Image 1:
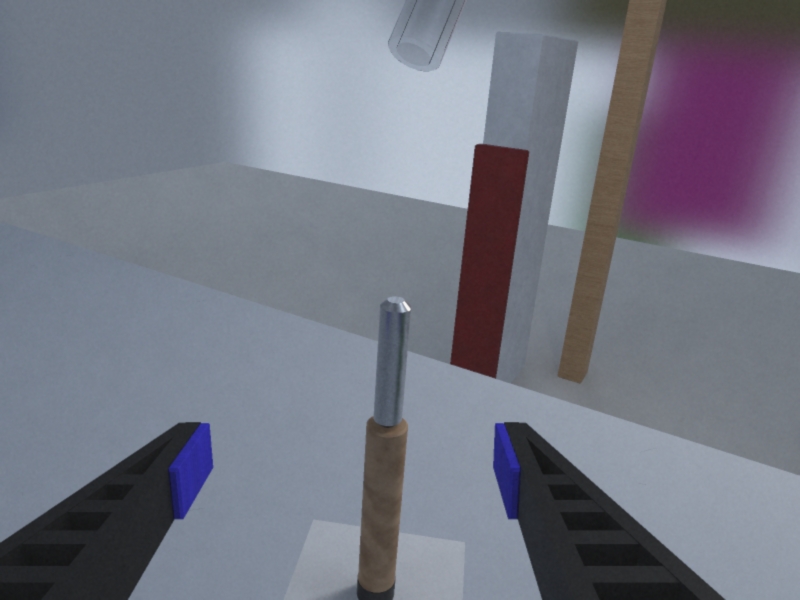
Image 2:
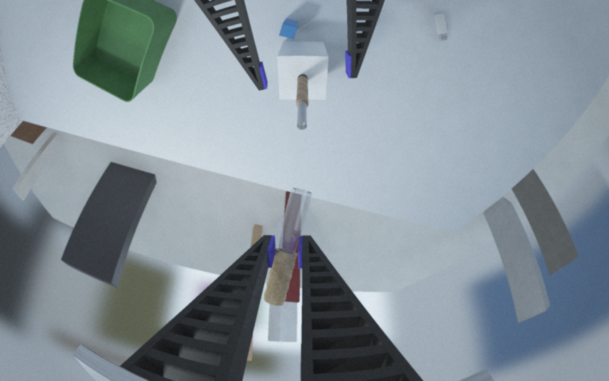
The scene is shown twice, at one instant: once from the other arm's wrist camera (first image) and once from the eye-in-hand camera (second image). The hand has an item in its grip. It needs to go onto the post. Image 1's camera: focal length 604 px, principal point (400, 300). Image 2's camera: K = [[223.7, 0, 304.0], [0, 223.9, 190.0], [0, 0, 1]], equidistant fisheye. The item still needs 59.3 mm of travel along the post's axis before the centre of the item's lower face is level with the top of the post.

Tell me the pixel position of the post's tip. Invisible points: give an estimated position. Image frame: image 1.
(396, 299)

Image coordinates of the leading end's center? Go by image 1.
(413, 54)

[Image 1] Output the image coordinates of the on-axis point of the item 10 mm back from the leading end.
(429, 17)

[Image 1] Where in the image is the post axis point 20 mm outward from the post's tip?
(401, 225)

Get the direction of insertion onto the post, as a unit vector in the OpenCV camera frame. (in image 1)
[-0.07, 0.92, 0.38]

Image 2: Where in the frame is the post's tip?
(301, 127)

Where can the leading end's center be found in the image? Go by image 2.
(302, 190)

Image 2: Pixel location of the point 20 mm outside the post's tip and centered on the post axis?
(301, 142)

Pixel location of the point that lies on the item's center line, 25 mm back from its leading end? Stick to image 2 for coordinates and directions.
(292, 229)

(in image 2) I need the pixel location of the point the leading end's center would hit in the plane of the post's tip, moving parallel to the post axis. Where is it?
(302, 134)

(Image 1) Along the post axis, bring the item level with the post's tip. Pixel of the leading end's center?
(397, 290)

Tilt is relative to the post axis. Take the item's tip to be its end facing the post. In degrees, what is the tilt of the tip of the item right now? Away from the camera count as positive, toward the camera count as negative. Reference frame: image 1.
-31°

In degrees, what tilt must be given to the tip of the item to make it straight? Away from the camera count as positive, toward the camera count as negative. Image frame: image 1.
+31°

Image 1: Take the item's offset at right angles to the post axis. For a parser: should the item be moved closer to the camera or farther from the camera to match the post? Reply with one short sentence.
It should be moved closer to the camera.

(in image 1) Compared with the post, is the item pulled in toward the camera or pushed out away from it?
Pushed out

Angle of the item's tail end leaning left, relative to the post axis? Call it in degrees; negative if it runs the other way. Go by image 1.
-17

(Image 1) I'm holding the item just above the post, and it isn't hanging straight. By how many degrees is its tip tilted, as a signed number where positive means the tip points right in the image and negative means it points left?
-17°

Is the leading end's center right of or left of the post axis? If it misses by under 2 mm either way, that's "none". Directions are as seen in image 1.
none

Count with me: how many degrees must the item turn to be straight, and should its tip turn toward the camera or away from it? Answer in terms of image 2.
32 degrees, away from the camera.

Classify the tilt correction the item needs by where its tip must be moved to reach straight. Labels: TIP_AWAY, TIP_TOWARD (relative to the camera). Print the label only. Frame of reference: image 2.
TIP_AWAY

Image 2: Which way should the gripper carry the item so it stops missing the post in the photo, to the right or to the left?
It should carry it to the left.
